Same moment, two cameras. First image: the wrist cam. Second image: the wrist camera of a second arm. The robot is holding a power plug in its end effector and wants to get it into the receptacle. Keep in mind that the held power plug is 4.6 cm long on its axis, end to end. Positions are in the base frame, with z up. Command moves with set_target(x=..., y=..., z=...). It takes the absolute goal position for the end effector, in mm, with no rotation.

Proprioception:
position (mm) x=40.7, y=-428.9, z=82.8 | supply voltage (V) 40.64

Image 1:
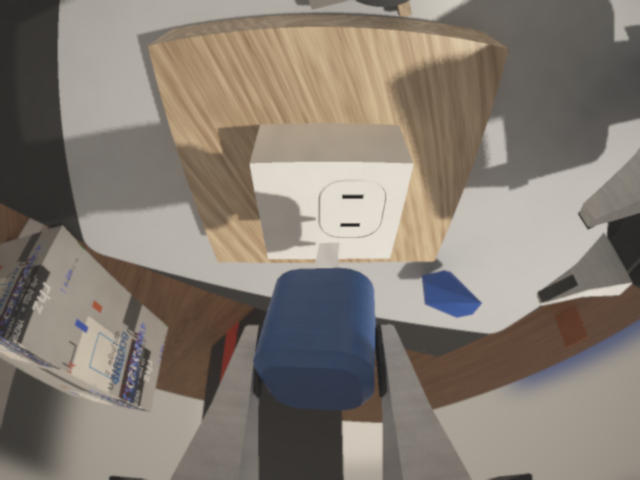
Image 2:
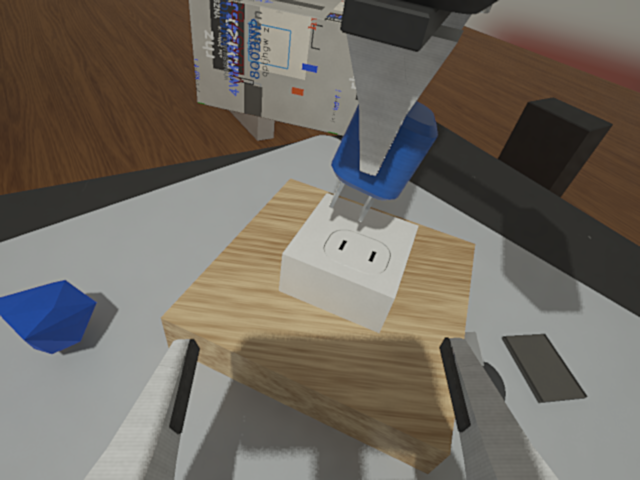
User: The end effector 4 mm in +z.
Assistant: set_target(x=40.7, y=-428.9, z=86.8)
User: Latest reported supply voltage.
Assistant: 40.64 V
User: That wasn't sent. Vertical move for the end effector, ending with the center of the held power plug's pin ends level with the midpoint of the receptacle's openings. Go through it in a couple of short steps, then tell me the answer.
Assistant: Now at x=40.7, y=-428.9, z=82.8
Move by x=0.0, y=0.0, z=-12.0
x: 40.7 + 0.0 = 40.7
y: -428.9 + 0.0 = -428.9
z: 82.8 - 12.0 = 70.8
Answer: set_target(x=40.7, y=-428.9, z=70.8)
